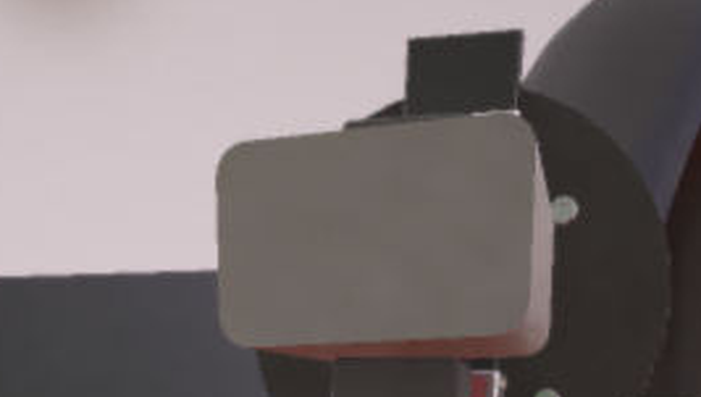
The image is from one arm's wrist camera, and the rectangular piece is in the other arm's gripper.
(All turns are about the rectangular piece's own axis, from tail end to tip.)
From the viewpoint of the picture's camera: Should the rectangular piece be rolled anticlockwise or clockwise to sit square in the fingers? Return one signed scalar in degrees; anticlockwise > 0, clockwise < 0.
-3
